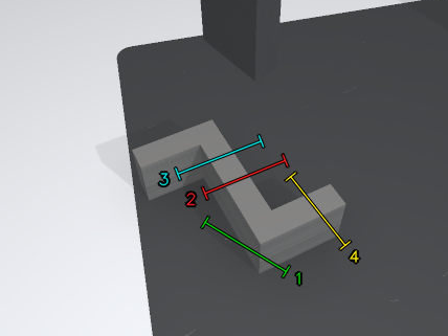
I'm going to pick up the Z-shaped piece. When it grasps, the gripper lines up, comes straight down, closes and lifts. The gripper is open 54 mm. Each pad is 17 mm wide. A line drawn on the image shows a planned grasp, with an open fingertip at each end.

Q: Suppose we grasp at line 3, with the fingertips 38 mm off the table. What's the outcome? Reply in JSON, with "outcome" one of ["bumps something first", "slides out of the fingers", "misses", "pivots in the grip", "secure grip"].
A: {"outcome": "misses"}
